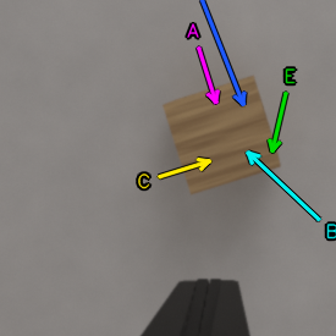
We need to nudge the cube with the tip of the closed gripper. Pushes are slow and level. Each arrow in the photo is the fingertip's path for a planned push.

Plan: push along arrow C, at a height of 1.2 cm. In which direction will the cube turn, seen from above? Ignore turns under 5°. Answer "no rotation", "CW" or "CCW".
CCW
